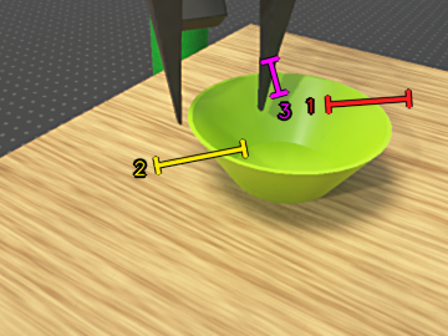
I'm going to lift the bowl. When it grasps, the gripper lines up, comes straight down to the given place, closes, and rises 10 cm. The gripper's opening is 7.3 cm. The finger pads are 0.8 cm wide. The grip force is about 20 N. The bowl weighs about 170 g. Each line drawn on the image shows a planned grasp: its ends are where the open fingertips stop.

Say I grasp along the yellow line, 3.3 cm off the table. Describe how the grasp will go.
It swings in the fingers, since they grip too far from its center of mass.
